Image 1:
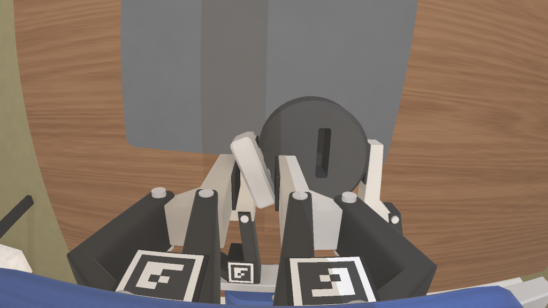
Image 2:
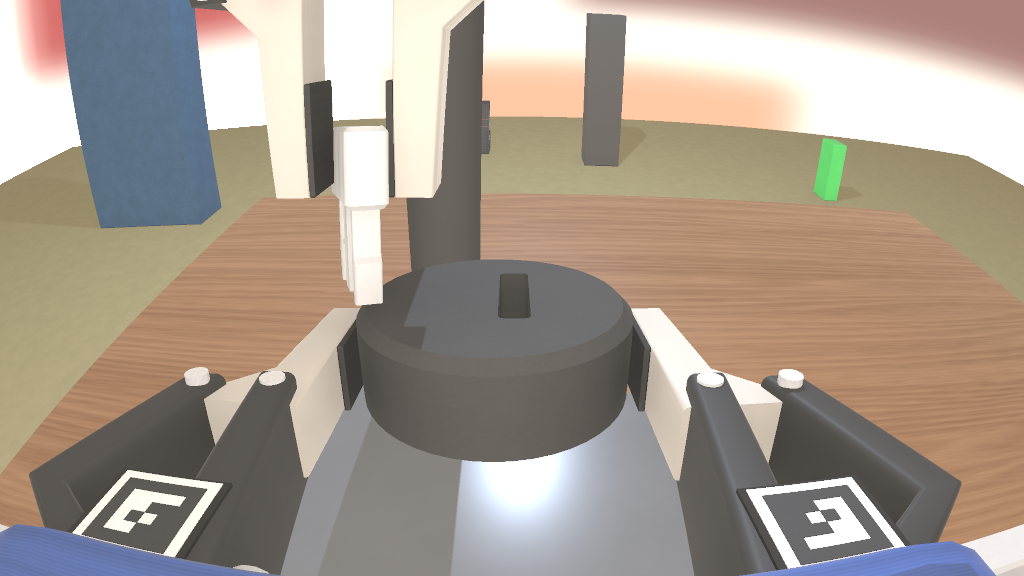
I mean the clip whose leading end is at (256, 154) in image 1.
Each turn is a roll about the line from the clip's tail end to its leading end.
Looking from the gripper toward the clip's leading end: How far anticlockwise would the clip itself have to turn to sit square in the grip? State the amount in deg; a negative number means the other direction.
-23
